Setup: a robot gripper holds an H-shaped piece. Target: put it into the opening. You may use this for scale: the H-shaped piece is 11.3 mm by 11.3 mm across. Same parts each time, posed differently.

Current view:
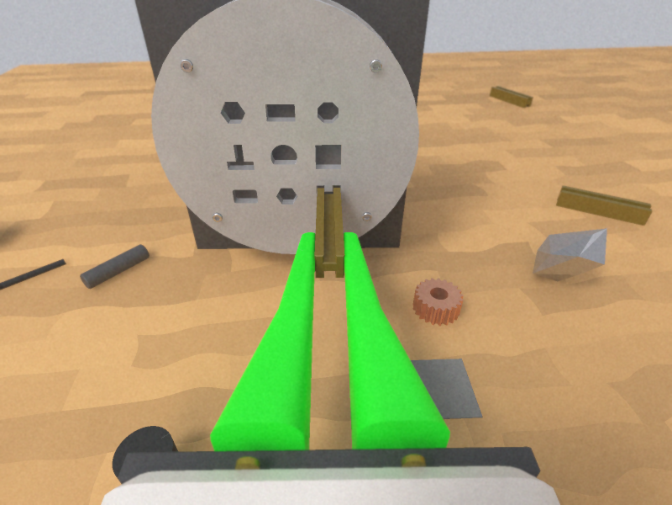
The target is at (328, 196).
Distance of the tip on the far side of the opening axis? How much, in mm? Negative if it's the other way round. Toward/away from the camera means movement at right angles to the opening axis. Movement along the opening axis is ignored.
0

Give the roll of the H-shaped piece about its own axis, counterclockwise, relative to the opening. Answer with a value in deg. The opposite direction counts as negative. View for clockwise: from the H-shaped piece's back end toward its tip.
0

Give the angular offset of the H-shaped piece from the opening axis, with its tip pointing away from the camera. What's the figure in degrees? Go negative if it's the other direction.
0

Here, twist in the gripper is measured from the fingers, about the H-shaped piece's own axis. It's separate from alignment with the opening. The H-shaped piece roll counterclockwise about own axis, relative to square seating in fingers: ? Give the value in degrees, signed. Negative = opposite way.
0

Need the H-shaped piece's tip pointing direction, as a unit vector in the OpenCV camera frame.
[-0.02, -0.60, 0.80]

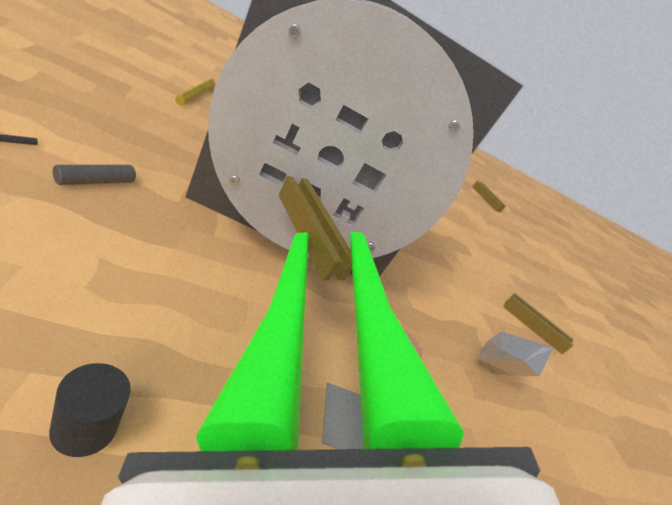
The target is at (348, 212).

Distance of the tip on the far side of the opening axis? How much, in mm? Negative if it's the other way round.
-9

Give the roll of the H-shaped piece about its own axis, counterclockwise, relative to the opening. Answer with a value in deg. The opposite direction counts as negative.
2

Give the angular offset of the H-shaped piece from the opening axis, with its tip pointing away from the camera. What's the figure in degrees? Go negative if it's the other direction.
-11

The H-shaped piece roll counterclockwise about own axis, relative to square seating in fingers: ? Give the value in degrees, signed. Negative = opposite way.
-28

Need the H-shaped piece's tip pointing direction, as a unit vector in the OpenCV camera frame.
[-0.40, -0.71, 0.58]

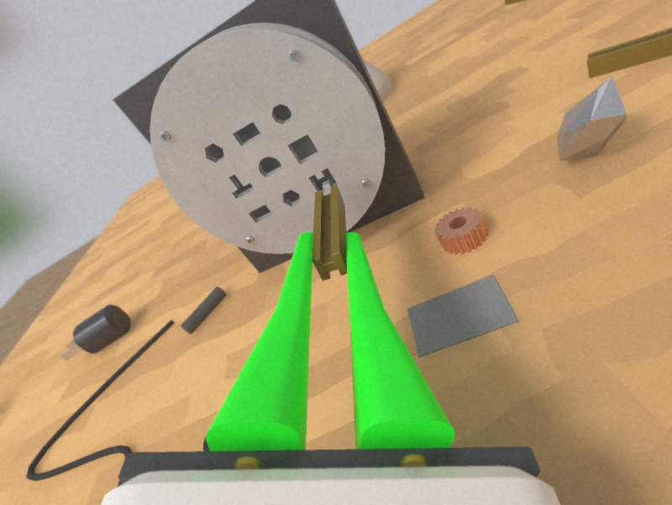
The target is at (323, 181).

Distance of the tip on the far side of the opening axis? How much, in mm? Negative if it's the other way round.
-2

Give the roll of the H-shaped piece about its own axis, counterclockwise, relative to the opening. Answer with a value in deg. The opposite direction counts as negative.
-9

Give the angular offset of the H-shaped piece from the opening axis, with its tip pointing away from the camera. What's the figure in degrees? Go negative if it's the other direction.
-1

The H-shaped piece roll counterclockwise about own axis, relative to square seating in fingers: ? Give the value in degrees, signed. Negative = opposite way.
20

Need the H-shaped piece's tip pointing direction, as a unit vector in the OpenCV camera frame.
[-0.02, -0.60, 0.80]

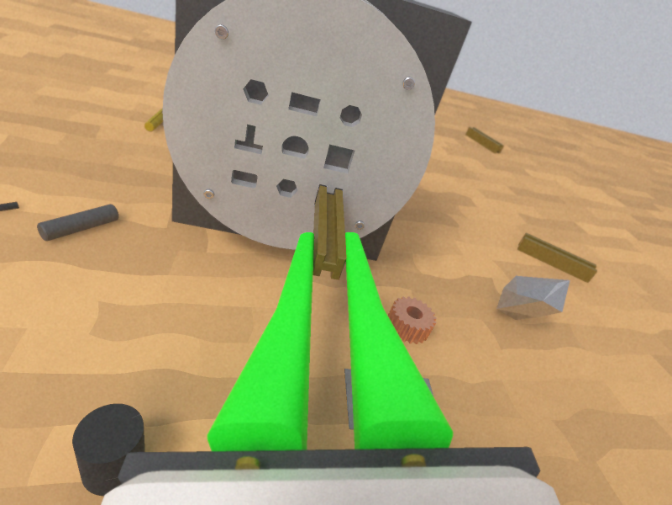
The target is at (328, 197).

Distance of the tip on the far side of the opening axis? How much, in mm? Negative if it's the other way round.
0

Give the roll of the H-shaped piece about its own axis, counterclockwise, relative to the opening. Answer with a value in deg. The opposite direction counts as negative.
0

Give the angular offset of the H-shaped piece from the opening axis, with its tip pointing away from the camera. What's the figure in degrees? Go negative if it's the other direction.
0

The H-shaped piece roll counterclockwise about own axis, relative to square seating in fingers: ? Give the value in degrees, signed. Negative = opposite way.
-14

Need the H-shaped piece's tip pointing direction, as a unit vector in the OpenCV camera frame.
[-0.02, -0.60, 0.80]

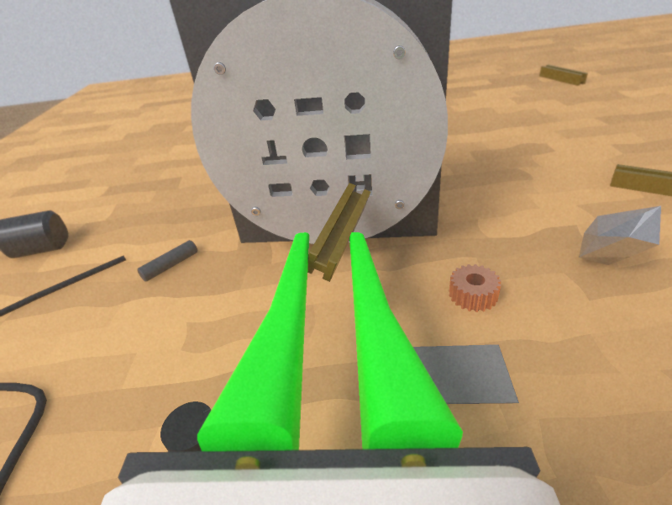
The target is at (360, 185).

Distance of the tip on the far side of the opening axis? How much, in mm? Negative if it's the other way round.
1

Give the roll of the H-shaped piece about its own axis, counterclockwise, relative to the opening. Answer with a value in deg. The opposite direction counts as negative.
-21

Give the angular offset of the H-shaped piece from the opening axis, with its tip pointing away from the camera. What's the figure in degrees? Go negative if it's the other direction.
-2

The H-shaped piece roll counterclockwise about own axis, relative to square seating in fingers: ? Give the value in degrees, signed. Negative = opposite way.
-15

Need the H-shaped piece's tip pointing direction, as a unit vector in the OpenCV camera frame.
[0.30, -0.61, 0.73]

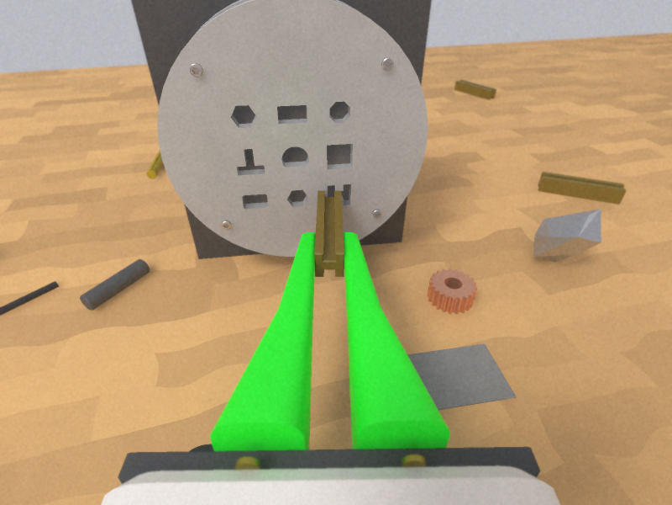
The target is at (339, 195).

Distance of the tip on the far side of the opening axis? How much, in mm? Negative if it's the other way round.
0

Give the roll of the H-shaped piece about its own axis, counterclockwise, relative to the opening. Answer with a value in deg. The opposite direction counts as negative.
0

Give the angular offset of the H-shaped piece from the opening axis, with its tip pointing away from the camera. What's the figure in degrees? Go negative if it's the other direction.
5

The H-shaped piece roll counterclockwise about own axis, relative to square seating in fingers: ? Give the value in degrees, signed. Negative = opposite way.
0

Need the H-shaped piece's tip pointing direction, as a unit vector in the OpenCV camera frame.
[-0.01, -0.56, 0.83]

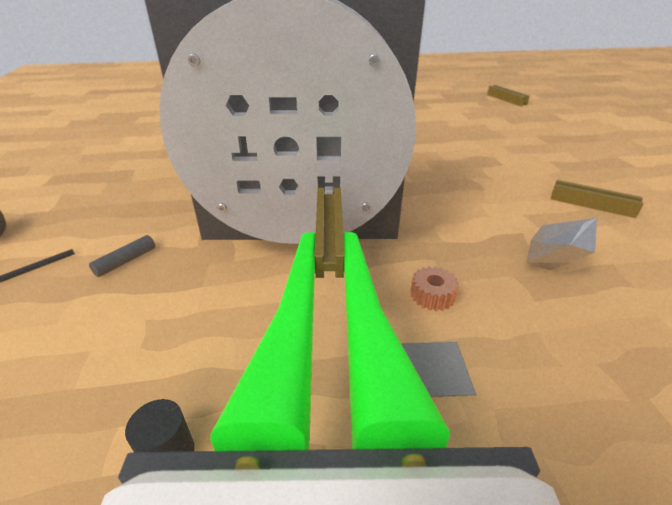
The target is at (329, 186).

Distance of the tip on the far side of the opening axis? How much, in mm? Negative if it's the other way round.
0

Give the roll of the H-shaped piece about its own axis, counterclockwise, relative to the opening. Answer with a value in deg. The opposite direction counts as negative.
0

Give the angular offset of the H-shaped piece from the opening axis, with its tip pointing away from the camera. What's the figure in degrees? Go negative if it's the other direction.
0

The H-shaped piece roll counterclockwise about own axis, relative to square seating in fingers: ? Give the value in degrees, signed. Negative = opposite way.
0

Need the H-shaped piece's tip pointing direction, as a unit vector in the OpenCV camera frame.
[-0.02, -0.60, 0.80]

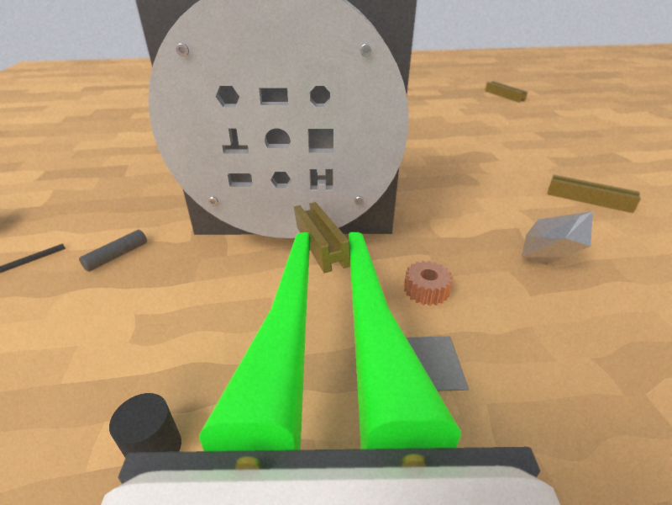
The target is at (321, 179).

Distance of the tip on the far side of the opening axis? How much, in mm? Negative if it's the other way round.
13

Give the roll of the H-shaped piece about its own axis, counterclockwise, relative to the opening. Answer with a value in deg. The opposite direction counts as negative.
5

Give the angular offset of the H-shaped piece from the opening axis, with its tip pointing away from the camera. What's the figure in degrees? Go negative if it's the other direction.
15

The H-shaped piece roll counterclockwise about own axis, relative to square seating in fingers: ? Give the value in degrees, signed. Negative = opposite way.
7

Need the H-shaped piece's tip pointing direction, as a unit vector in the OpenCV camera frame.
[-0.28, -0.38, 0.88]
